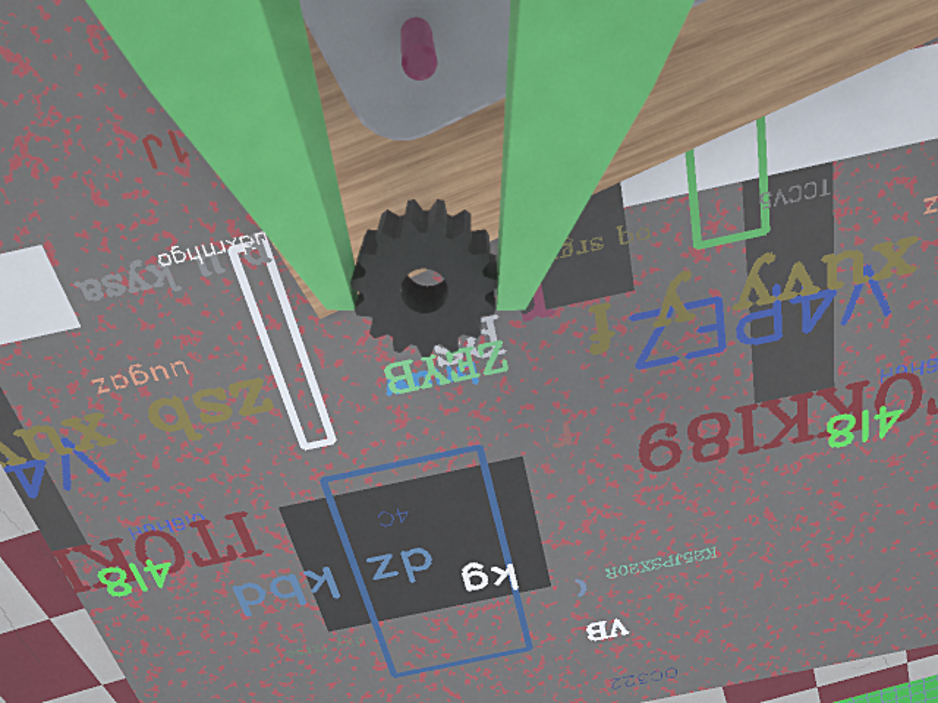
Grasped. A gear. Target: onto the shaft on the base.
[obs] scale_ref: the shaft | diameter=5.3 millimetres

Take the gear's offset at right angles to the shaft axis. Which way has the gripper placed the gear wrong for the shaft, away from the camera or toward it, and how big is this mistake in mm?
Away from the camera, 27 mm.

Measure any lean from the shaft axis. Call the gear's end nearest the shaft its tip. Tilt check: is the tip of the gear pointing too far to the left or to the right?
right

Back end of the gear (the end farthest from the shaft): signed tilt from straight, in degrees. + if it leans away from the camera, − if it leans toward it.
-4°

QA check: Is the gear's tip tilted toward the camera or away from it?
The tip is tilted 4° away from the camera.

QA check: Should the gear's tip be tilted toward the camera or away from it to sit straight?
The tip should be tilted 4° toward the camera.
